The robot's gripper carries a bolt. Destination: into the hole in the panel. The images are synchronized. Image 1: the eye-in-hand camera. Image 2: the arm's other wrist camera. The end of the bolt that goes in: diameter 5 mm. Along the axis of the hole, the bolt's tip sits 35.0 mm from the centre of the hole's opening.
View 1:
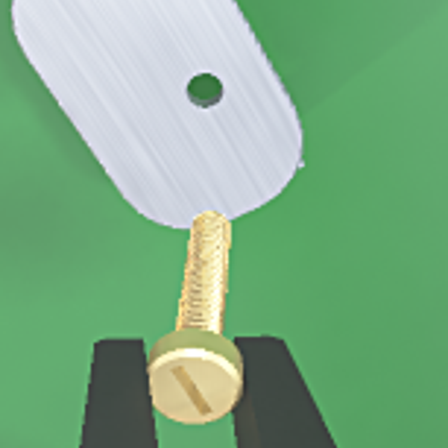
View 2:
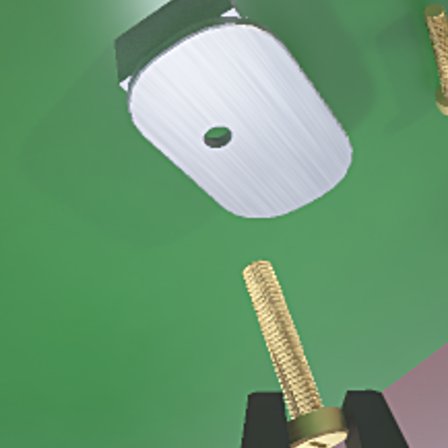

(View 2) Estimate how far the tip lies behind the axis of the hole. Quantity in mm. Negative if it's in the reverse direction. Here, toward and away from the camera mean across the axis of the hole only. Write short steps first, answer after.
View 2: tip at (256, 268), hole at (217, 137)
View 1: tip at (211, 227), hole at (204, 90)
Let g be the gap along the axis, d the offset away from view 2's camera, and s the offset to the right in view 2
s ≈ 0.6 mm
In view 2 it looks 22.0 mm out along the axis: 0.68 g + 0.73 d = 22.0
In view 1 it looks 16.8 mm out along the axis: 0.41 g - 0.91 d + 0.05 s = 16.8
Solving: g = 35.1 mm, d = -2.6 mm
So: -2.6
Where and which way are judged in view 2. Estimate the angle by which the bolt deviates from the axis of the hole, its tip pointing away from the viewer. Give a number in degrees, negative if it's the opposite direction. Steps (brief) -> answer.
If it were straight, the bolt would be seen about 56° from end-on
It's seen about 59° from end-on
Its tail end leans 59 - 56 = 3° away from the viewer, so its tip points toward the viewer
So: -3
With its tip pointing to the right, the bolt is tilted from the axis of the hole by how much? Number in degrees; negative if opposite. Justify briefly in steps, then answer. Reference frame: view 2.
Tip at (256, 268)
30 mm back along its center line: (317, 440)
If it were straight, that would be at (300, 442)
The difference has a component of 16.3 px to the right
At about 7.18 px/mm, that's 16.3 / 7.18 = 2.3 mm
Its tail end leans asin(2.3 / 30) = 4° that way, so its tip points to the left
So: -4
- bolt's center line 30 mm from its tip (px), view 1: (192, 386)
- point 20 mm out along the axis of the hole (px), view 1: (209, 150)
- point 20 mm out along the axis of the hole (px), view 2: (237, 210)
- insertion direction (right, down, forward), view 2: [-0.16, -0.81, 0.57]
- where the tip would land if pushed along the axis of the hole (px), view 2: (218, 127)
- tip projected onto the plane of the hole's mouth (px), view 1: (203, 106)
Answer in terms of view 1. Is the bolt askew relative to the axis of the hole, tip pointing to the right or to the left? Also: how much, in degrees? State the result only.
right, 5 degrees
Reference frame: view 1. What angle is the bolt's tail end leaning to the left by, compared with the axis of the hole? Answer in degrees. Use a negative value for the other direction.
5
